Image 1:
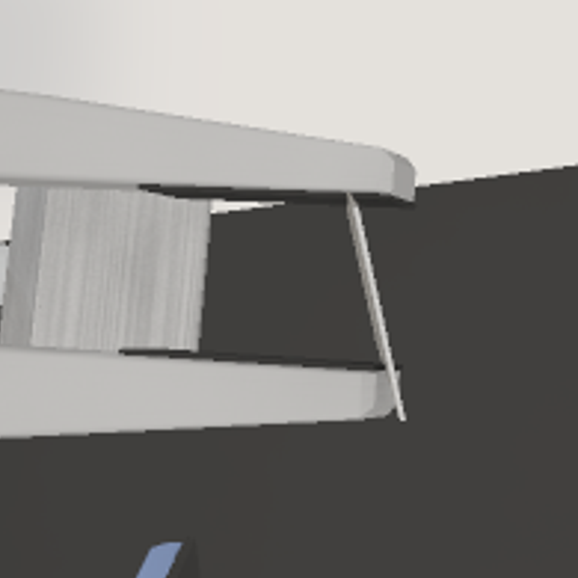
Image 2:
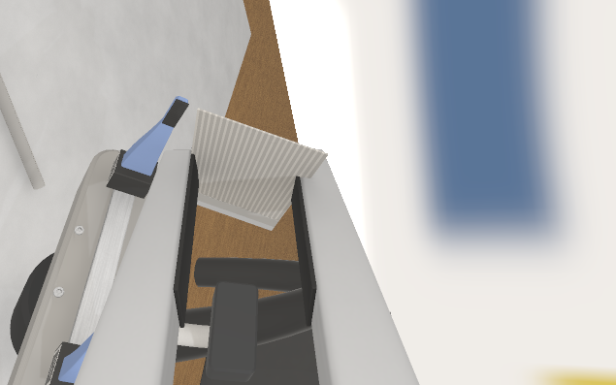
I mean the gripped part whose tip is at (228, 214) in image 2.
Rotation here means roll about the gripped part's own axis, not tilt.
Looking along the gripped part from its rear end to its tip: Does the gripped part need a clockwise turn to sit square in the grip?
no
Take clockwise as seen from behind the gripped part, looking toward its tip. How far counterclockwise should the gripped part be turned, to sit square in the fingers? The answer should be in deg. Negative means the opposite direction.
18
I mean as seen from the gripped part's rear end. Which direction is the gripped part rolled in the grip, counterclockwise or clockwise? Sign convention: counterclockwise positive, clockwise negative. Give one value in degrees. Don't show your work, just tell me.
-18
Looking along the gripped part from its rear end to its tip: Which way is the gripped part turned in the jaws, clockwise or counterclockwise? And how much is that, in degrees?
18 deg clockwise
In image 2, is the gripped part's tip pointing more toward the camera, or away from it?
away
